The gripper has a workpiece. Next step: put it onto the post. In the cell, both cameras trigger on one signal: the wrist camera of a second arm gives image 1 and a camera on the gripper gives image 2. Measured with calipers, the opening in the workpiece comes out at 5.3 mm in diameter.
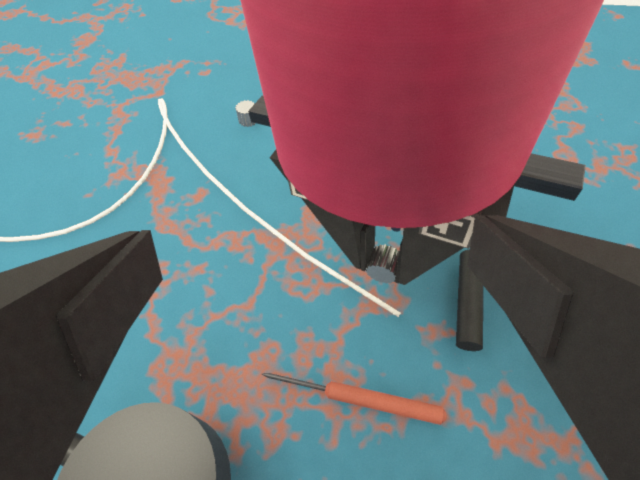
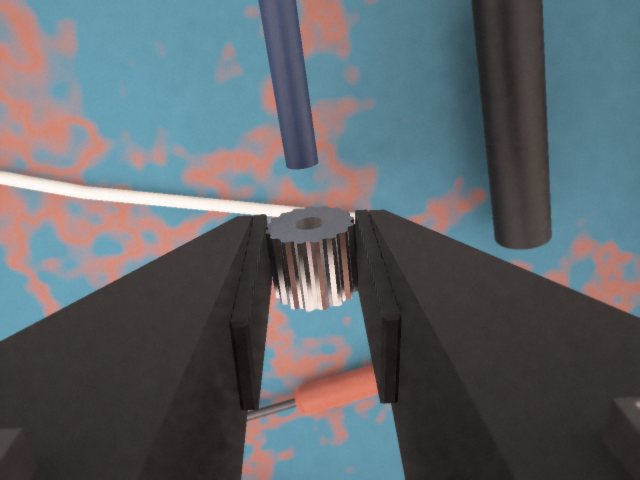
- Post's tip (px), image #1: [395, 228]
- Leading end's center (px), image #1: [387, 253]
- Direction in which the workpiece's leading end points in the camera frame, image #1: [0.37, -0.78, 0.50]
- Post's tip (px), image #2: [302, 164]
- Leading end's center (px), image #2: [309, 223]
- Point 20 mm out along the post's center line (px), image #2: [319, 275]
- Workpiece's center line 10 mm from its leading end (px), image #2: [315, 272]
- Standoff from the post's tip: 13 mm
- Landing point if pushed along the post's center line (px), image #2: [298, 153]
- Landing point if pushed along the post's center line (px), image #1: [393, 235]

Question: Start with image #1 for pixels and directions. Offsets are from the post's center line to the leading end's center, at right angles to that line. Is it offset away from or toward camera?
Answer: Away

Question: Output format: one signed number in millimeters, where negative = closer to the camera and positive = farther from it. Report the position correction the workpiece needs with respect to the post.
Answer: -6
